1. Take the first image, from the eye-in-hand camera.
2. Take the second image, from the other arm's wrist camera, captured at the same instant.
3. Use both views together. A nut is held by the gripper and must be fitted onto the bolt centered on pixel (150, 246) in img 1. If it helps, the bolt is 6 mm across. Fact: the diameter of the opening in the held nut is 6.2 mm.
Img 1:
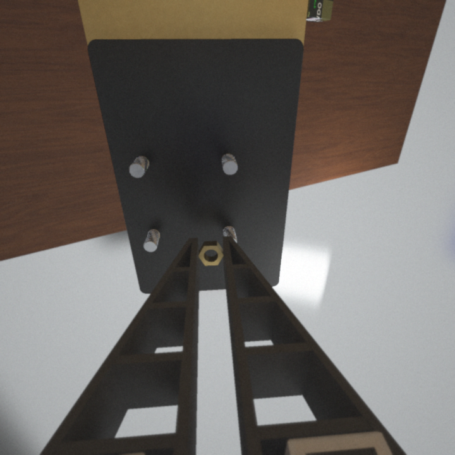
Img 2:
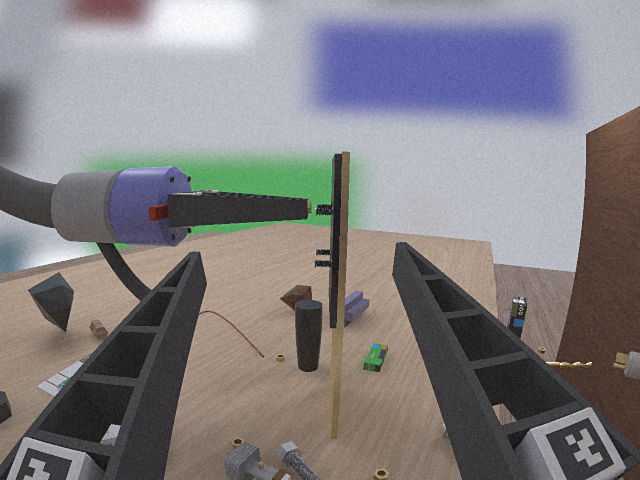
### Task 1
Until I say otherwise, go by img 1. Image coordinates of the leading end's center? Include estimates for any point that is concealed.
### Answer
[211, 250]

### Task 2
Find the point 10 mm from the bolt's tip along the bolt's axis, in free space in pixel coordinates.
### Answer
[146, 259]

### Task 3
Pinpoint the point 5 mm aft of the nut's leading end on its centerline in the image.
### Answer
[210, 255]

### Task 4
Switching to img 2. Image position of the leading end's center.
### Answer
[311, 206]

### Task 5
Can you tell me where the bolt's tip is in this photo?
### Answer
[315, 211]

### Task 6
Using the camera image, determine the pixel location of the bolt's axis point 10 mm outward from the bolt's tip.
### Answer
[300, 211]

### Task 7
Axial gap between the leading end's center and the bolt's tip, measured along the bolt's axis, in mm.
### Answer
3.9 mm

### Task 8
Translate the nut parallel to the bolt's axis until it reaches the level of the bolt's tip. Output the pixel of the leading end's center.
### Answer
[316, 206]

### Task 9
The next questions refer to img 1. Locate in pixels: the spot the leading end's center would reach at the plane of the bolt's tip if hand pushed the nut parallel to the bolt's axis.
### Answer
[210, 245]

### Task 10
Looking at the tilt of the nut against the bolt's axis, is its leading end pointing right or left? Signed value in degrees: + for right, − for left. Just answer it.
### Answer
2.6

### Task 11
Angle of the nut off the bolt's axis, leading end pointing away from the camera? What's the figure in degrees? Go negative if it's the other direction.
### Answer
5.3

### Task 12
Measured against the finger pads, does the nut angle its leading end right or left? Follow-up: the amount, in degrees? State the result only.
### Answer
1.5° right
